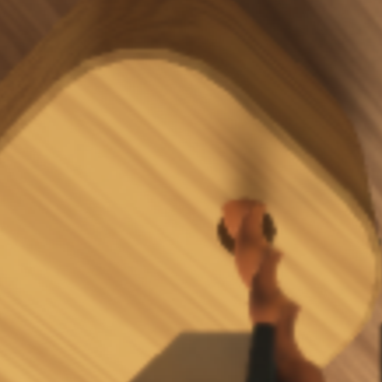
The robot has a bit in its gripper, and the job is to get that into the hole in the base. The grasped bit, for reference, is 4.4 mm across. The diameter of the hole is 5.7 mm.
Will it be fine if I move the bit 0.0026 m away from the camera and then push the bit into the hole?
No. Swing the bit's tail end 6 degrees left, pivoting on its leading end. Then make that move, and slide it straight in.
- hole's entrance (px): (246, 231)
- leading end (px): (244, 208)
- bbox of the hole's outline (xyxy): [217, 204, 275, 257]
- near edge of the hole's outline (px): (246, 204)
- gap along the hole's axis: 0.0004 m
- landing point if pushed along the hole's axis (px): (244, 206)
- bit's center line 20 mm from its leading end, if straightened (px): (245, 299)
